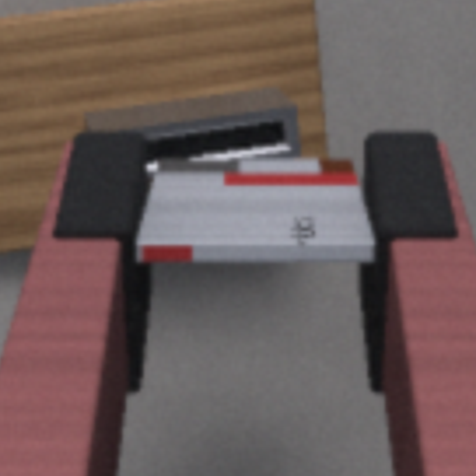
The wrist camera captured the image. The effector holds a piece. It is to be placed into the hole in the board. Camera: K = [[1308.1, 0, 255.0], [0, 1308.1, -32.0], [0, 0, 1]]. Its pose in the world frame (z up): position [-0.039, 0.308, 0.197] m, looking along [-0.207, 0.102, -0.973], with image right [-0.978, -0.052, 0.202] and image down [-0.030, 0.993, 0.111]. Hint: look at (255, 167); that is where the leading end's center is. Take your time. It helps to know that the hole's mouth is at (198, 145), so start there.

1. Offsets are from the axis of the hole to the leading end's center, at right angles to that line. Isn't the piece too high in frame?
Yes
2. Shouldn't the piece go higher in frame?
No
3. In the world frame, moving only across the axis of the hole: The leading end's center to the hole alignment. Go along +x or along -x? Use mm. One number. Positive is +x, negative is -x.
+3.4
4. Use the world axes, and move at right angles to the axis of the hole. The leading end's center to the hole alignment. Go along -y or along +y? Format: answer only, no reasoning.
+y
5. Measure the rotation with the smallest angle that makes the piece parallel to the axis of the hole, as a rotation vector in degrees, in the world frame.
[1, -12, 0]
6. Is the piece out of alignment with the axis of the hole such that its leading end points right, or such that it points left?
right
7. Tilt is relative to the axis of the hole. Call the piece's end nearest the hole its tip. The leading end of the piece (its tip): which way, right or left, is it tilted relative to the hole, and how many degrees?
Right, 12°
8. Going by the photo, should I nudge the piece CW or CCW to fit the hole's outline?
Nudge it 5° CCW.
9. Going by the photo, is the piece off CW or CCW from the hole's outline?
It's off 5° CW.
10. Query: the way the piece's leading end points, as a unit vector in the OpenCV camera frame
[0.00, -0.12, 0.99]
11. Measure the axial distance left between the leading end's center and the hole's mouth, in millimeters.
23.1 mm
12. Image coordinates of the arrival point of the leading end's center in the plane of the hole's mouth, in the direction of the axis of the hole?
(222, 125)
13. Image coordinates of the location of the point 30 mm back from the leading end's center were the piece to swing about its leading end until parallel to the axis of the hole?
(314, 242)
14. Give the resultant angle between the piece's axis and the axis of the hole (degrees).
12 deg
